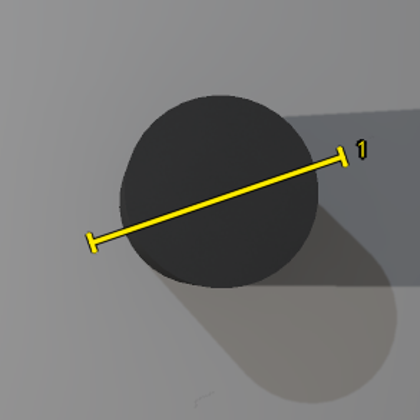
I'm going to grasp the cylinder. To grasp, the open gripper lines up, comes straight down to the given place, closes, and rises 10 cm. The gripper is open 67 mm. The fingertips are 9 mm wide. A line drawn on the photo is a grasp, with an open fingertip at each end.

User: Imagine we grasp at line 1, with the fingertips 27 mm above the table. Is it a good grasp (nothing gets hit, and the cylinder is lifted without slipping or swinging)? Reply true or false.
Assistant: true
